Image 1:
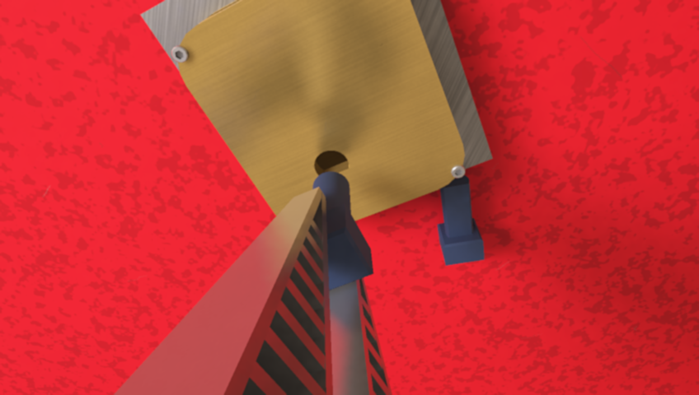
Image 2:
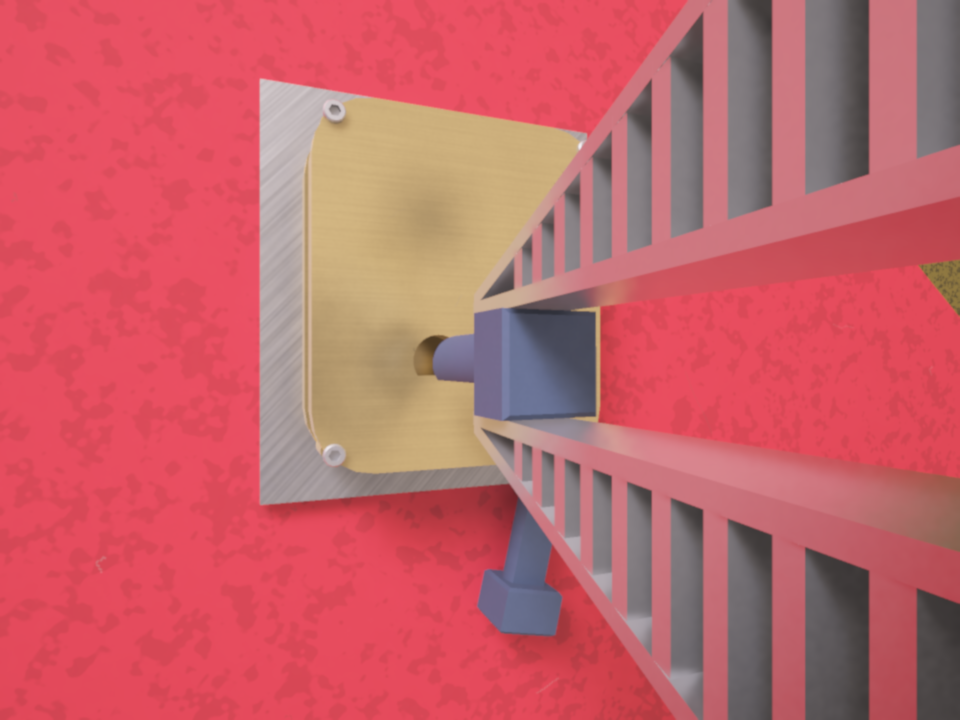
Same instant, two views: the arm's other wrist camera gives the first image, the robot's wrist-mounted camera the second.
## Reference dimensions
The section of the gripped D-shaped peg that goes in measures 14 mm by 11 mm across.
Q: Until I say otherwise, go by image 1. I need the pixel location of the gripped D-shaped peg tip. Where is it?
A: (331, 187)
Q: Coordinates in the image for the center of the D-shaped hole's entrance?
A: (331, 165)
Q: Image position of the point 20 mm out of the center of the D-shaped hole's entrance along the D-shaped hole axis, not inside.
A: (329, 192)
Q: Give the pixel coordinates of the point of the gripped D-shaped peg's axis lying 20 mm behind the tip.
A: (330, 217)
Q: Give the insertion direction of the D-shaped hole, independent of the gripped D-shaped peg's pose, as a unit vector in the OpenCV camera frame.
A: [0.01, -0.55, 0.84]
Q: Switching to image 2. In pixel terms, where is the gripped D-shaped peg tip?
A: (459, 363)
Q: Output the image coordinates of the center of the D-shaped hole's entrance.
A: (438, 360)
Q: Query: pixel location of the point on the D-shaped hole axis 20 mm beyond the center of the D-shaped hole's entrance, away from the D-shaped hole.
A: (464, 360)
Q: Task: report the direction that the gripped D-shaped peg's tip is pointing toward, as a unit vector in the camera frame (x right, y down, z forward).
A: [-0.41, 0.00, 0.91]
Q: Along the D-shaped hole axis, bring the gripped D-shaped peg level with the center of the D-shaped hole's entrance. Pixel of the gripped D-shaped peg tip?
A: (439, 363)
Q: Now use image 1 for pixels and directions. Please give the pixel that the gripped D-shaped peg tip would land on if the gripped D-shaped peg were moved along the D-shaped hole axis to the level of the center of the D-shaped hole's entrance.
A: (332, 167)
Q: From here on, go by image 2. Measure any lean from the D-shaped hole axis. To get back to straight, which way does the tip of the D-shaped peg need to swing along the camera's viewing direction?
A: Away from the camera
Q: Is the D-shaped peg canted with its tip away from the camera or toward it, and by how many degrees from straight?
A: Tip toward the camera, 2.2°
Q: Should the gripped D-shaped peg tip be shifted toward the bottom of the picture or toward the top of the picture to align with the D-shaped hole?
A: up
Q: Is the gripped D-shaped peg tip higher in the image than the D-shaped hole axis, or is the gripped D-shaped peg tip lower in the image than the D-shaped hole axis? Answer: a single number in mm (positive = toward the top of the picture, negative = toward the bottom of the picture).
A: -0.7
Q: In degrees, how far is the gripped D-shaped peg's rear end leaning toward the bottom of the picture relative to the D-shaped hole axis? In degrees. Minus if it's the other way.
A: -0.2
